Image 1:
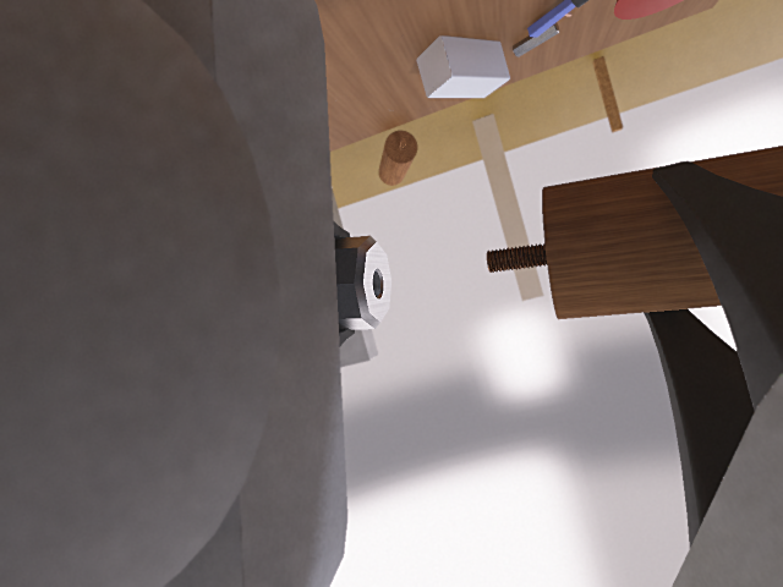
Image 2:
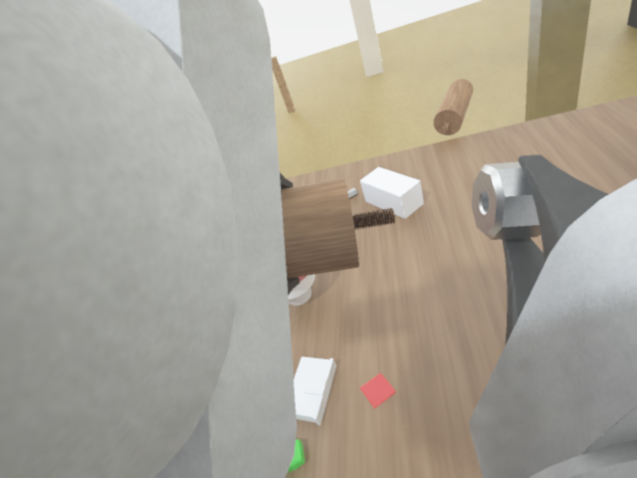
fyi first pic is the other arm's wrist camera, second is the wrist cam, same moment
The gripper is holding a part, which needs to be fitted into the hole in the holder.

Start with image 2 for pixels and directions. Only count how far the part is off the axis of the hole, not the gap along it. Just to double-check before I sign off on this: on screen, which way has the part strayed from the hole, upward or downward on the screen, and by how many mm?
Downward, 2 mm
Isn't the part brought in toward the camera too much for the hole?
No
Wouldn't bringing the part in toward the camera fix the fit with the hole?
Yes
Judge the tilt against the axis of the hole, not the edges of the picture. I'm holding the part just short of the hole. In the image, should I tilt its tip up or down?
Down
